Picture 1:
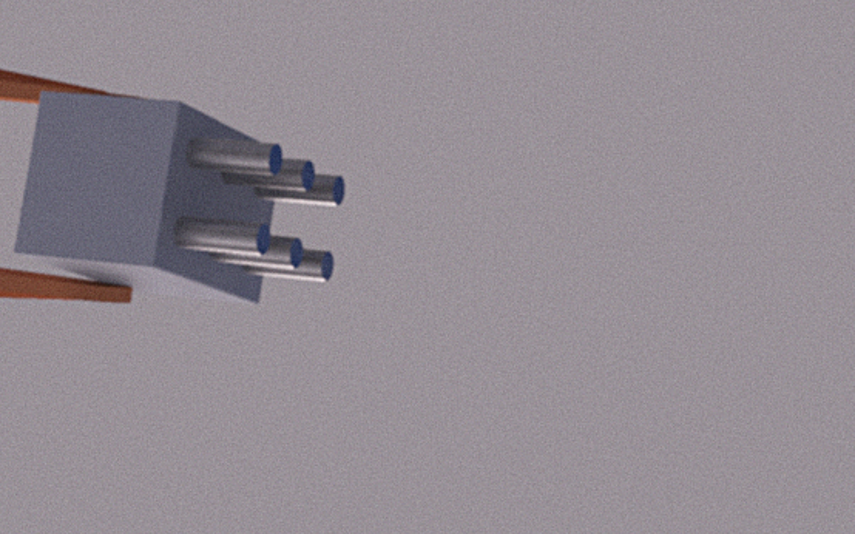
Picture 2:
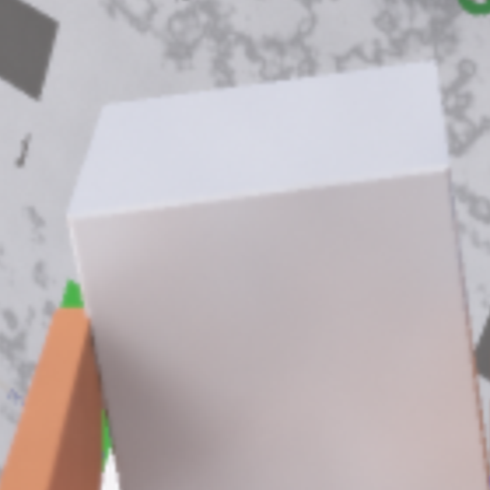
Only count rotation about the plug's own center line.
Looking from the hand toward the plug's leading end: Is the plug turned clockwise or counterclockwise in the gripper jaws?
counterclockwise
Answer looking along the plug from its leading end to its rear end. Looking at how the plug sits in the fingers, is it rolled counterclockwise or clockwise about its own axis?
clockwise
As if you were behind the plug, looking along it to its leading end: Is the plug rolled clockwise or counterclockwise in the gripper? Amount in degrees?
8° counterclockwise
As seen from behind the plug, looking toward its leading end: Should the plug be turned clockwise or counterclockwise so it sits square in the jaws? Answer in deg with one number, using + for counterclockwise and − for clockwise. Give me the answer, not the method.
-8
